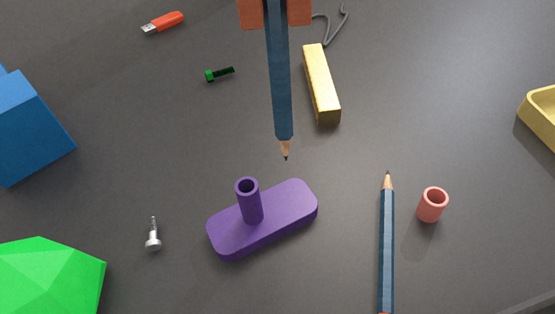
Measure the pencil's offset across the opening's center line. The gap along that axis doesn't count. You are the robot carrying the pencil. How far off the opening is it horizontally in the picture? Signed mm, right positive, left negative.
+22.6 mm
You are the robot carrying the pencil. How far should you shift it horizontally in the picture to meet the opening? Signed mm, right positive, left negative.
-22.6 mm
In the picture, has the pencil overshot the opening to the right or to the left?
It has overshot to the right.
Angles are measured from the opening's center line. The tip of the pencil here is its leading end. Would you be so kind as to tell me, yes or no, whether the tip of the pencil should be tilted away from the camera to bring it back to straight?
Yes
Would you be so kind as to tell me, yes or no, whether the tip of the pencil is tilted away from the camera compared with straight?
No
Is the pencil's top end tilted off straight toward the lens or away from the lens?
Away from the lens, 5.4 degrees.
